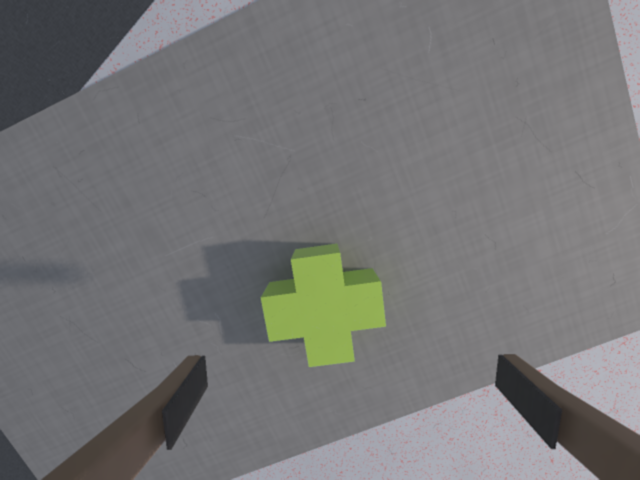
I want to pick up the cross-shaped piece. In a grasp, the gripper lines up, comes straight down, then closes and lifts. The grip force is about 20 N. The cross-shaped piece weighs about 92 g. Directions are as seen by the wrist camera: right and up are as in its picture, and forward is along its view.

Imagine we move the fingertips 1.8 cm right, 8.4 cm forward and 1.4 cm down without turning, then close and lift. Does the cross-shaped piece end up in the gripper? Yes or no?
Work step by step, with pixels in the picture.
Open fingertips: [284, 332] and [442, 331]
Their height above the table: 2.1 cm
Way in: a finger hits the cross-shaped piece at [282, 339].
Answer: No

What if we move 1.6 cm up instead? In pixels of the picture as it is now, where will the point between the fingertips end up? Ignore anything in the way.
[350, 326]

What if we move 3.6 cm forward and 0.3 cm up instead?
[342, 330]
